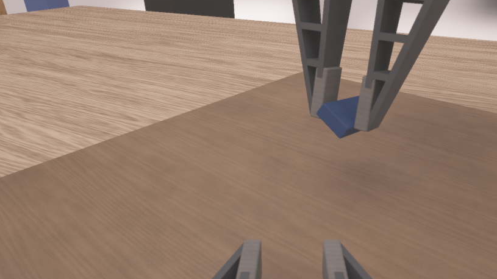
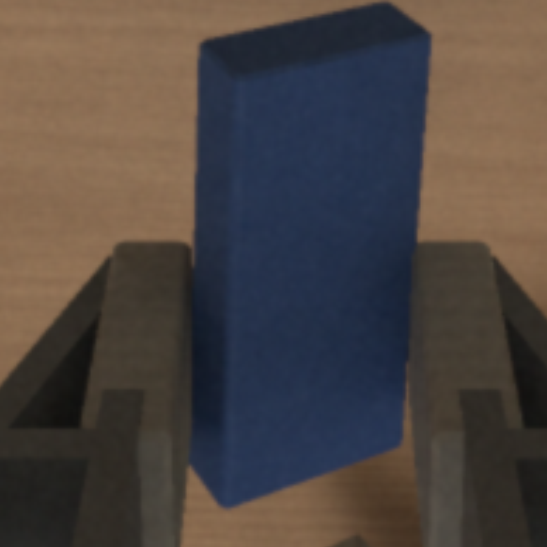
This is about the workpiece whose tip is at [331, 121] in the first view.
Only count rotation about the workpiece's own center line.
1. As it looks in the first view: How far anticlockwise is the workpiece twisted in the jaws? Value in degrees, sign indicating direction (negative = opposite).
-30

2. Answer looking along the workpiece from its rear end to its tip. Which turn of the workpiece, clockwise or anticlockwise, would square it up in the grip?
clockwise

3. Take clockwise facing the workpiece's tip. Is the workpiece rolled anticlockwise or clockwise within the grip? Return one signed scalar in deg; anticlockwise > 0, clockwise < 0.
-30

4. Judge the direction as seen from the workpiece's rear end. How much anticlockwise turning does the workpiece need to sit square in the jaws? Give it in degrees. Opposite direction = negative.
-30
